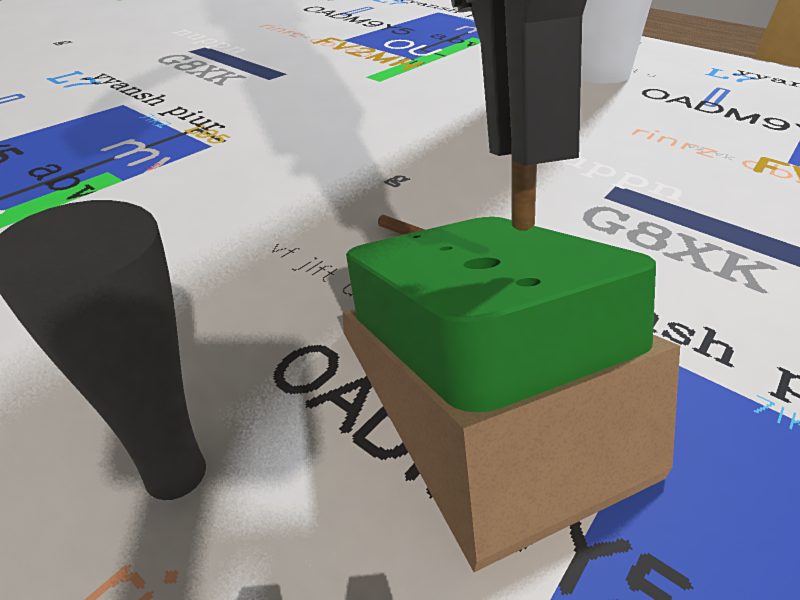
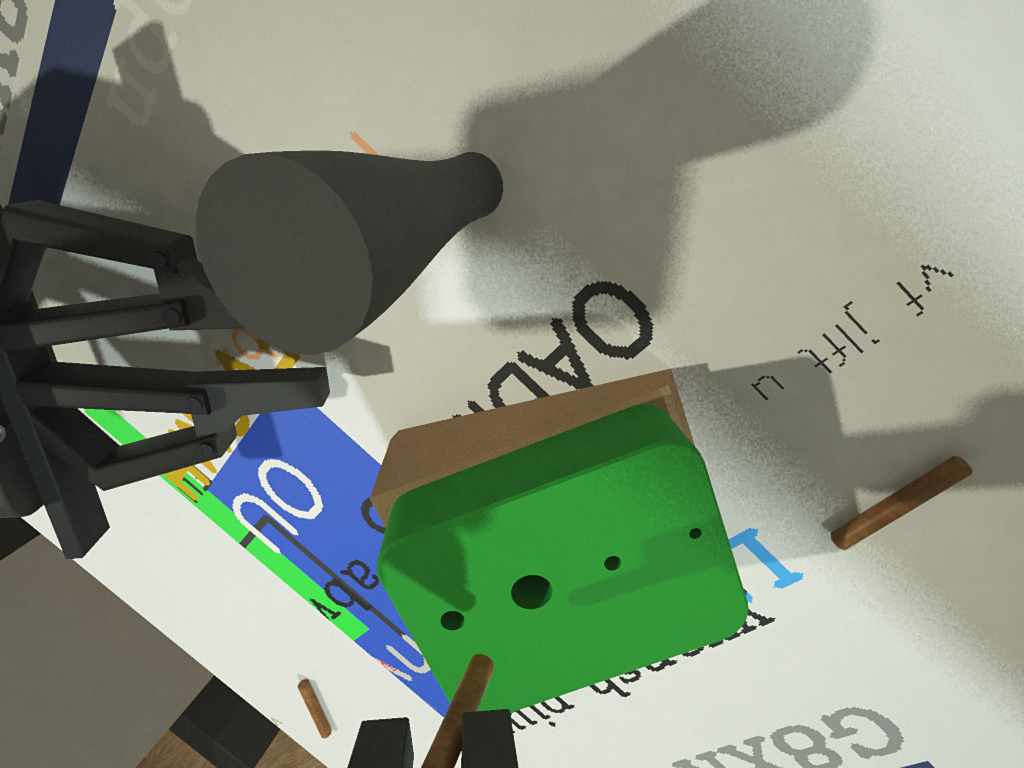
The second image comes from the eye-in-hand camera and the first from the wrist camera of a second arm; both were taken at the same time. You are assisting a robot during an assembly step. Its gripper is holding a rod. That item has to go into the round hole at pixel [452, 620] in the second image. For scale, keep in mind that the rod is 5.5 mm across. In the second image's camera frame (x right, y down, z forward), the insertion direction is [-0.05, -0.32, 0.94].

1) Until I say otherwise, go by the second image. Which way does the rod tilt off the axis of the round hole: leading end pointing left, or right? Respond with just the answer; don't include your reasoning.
right
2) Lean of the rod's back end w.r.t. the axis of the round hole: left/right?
left
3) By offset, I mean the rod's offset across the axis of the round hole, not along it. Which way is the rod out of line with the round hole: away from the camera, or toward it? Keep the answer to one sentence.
It is out of line away from the camera.
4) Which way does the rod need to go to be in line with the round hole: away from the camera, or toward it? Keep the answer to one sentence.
It needs to go toward the camera.
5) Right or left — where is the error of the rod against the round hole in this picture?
Right
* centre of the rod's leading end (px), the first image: (523, 226)
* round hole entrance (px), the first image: (528, 282)
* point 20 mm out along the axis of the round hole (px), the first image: (524, 197)
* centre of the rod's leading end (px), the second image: (483, 661)
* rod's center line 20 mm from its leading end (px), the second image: (449, 740)
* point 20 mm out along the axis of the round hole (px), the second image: (448, 690)
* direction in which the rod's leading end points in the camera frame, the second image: [0.27, -0.29, 0.92]
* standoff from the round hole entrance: 11.7 mm
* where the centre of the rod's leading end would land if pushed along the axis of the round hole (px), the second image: (483, 623)
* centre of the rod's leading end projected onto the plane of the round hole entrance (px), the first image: (525, 272)
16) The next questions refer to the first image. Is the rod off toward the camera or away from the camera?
away from the camera
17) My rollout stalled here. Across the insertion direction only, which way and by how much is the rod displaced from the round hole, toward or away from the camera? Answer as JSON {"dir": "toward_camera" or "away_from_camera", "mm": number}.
{"dir": "away_from_camera", "mm": 7.3}
